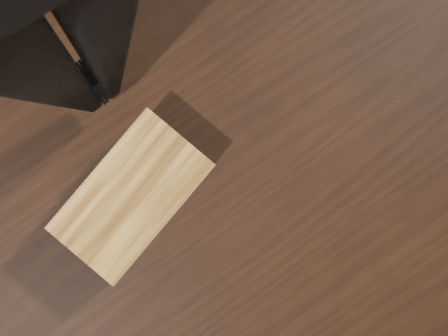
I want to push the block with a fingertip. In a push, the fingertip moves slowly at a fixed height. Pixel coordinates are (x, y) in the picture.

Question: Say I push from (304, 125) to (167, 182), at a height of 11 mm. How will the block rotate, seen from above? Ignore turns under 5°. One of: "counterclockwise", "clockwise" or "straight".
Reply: straight
